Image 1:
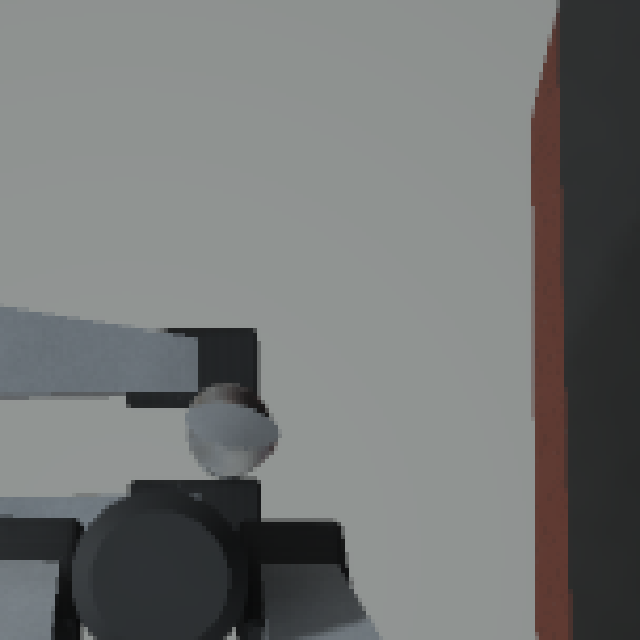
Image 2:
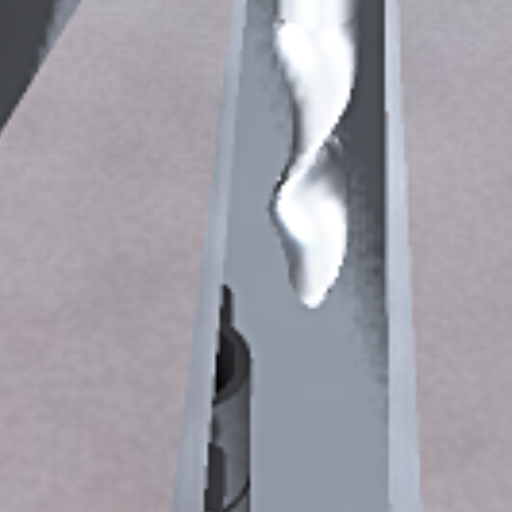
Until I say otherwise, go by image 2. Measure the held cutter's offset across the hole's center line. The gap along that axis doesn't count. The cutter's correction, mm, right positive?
-15.0 mm

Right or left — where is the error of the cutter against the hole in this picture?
Right

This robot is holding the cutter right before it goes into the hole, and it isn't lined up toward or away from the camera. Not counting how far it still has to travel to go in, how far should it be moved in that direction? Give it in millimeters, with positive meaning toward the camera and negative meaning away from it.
+7.5 mm

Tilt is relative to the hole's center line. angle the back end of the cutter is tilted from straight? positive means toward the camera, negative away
-2°
